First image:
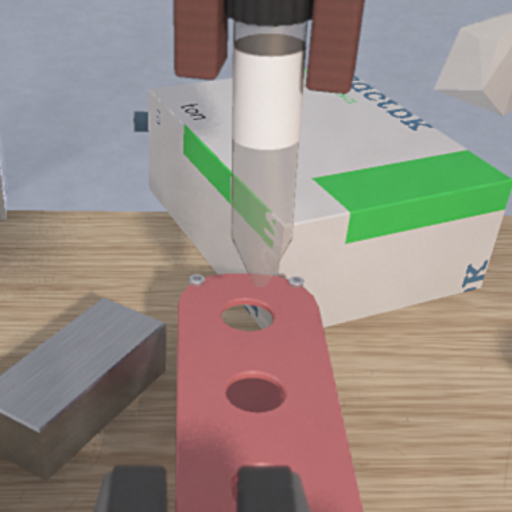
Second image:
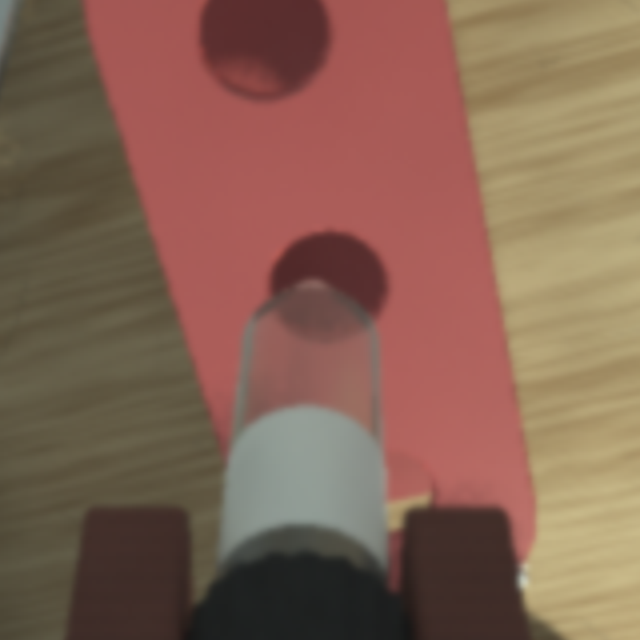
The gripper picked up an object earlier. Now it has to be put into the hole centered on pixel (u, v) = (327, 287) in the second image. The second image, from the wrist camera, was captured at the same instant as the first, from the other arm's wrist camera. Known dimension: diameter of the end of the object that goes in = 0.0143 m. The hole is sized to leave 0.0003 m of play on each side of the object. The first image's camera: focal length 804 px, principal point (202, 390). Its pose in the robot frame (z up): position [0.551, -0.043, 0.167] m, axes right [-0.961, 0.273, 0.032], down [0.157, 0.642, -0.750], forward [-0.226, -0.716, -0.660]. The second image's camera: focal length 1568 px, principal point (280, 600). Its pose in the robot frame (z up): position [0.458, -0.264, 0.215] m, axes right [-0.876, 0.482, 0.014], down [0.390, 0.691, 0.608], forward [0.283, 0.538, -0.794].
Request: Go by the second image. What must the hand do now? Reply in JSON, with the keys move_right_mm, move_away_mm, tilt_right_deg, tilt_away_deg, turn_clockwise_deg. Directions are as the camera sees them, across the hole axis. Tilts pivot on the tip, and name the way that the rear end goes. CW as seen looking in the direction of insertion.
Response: {"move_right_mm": 1.8, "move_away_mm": 11.4, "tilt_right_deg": 3, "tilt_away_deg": 1, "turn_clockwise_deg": 0}
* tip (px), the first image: (259, 282)
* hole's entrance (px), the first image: (255, 391)
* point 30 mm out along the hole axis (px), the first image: (265, 290)
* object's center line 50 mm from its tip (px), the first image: (268, 70)
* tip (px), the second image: (312, 294)
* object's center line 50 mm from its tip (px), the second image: (303, 562)
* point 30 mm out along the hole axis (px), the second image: (338, 409)
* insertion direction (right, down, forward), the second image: [-0.01, -0.61, 0.79]
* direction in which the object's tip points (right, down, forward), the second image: [0.03, -0.60, 0.80]
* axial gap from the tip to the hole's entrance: 24.5 mm
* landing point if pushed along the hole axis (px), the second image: (306, 203)
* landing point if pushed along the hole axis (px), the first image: (252, 361)
